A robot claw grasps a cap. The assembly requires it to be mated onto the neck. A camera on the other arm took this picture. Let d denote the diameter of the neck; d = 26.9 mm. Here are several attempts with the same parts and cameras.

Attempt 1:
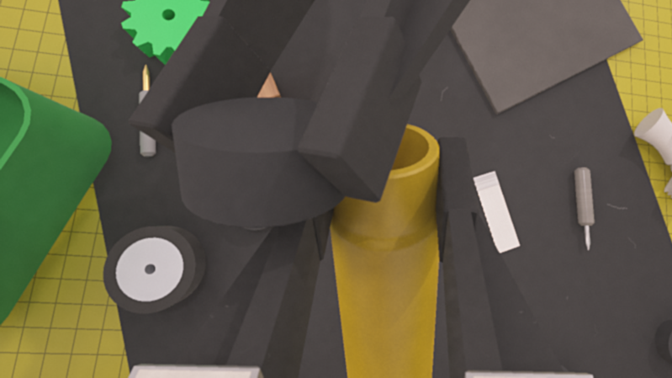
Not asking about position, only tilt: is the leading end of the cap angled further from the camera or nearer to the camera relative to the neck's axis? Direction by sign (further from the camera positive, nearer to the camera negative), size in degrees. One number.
-8
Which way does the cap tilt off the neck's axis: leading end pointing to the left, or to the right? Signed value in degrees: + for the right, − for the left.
-6
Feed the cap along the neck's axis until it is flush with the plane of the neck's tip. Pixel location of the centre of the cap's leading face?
(273, 202)
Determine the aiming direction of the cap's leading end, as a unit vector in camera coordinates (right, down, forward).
[-0.08, 0.92, 0.38]
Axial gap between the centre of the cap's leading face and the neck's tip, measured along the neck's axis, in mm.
4.2 mm

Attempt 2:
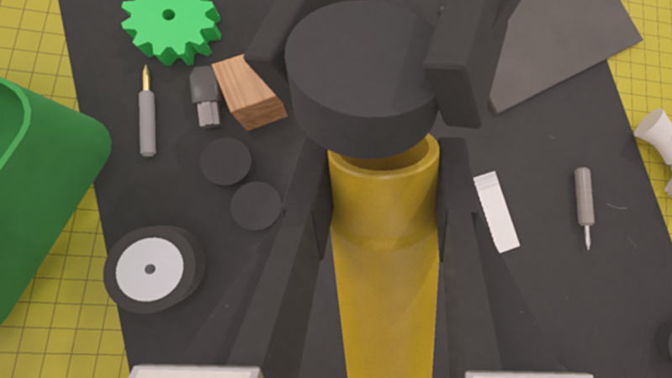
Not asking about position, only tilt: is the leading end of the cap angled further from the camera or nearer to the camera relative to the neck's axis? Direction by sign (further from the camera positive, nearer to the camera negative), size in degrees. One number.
26
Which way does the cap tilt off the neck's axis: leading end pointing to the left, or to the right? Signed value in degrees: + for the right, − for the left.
-5
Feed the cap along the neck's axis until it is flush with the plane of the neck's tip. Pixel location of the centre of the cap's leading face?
(369, 160)
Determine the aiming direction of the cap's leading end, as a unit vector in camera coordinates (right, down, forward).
[-0.12, 0.55, 0.83]
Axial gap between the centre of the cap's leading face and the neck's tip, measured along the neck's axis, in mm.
15.3 mm
